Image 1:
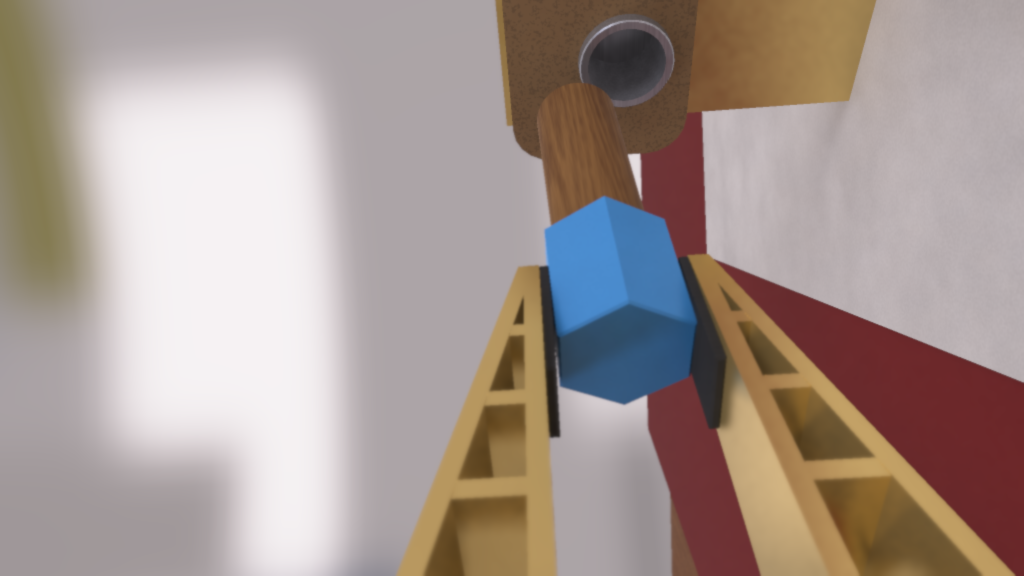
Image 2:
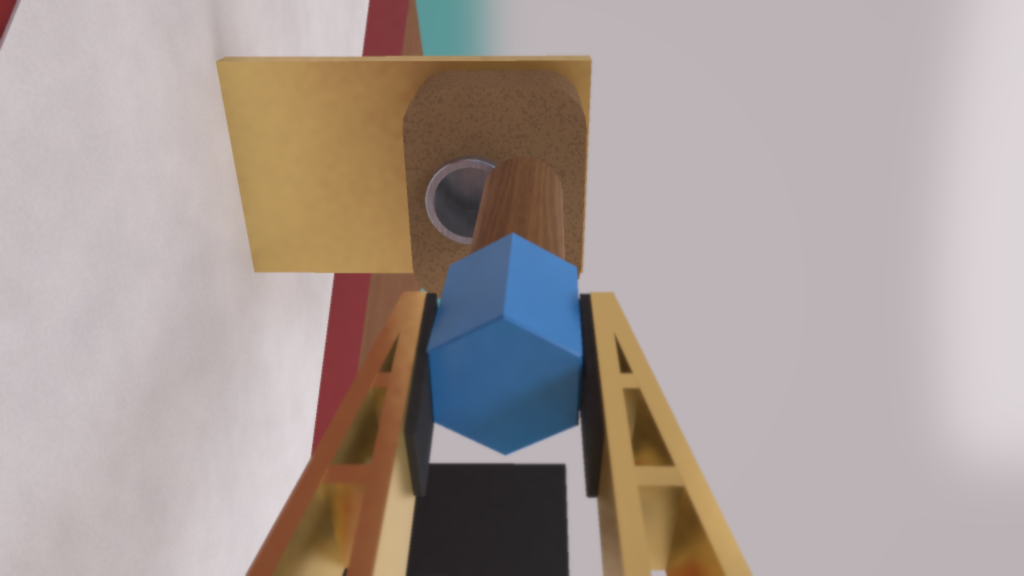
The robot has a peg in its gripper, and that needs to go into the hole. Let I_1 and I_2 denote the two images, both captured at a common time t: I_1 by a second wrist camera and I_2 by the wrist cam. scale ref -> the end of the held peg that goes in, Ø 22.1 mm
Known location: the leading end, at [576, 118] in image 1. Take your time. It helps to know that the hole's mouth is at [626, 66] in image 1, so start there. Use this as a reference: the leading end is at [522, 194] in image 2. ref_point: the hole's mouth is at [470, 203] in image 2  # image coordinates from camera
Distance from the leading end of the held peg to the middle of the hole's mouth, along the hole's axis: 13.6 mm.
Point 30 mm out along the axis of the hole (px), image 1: [641, 122]
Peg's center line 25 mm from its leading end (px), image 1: [586, 168]
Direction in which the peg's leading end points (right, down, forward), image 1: [-0.04, -0.68, 0.73]
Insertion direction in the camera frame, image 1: [-0.02, -0.70, 0.71]
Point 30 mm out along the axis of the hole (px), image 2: [463, 243]
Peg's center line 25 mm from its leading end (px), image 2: [519, 232]
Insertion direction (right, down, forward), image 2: [0.02, -0.46, 0.89]
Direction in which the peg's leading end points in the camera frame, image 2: [0.05, -0.48, 0.87]
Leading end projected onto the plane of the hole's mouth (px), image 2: [523, 179]
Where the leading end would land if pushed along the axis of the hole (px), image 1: [572, 94]
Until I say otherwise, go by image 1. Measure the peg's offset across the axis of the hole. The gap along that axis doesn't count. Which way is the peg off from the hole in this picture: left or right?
left
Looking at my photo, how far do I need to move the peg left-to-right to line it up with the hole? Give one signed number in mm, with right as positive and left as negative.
+16.8 mm
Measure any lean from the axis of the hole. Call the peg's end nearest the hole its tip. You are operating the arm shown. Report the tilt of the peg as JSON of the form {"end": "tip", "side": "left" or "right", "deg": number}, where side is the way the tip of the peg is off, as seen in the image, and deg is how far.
{"end": "tip", "side": "left", "deg": 2}
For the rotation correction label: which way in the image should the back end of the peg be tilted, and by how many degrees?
Left, 2°
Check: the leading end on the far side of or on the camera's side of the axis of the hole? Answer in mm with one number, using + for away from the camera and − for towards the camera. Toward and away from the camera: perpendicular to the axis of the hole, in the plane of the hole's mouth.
+4.7
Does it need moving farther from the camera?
No.
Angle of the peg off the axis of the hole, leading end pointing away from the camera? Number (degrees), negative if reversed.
+1
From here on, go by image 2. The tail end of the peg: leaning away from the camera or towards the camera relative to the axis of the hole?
Away
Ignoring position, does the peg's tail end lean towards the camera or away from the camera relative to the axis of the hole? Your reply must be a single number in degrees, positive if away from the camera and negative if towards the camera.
+2
